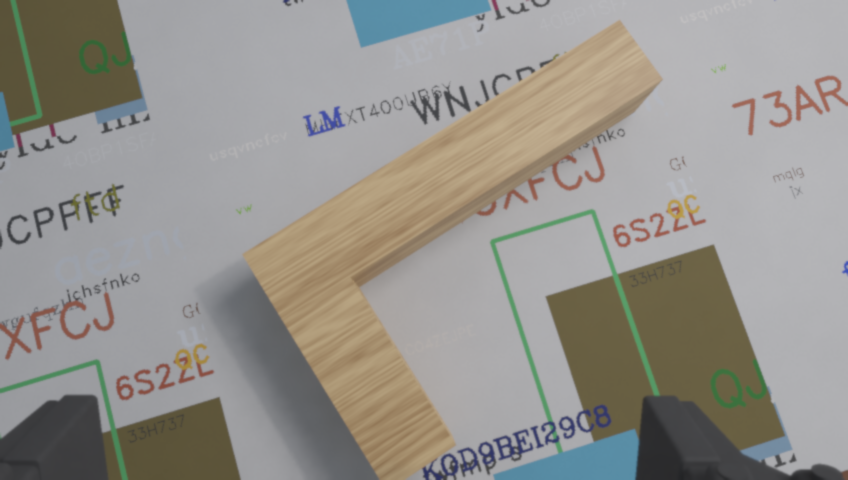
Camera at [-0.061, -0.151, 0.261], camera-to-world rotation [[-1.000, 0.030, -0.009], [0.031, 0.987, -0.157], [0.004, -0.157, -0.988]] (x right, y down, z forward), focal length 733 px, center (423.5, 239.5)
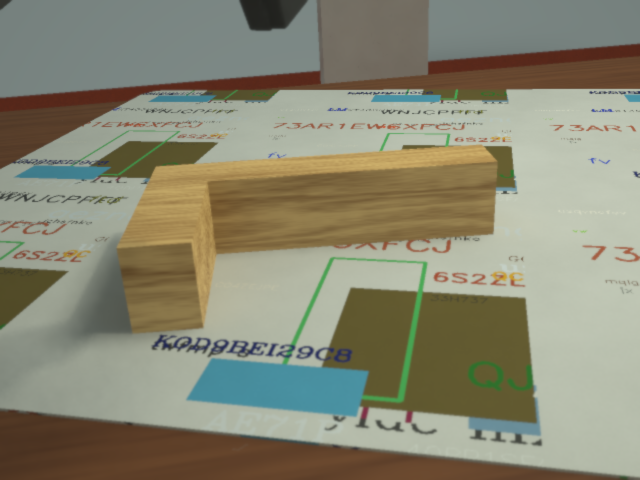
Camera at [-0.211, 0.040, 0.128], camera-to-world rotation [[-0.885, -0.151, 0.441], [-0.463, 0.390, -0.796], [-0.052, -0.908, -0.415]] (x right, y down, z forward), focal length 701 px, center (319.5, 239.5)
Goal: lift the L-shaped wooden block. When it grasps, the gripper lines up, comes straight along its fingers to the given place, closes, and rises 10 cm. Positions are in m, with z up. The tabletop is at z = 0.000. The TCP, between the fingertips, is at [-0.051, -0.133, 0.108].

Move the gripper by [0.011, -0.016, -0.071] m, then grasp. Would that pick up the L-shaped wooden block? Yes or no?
No
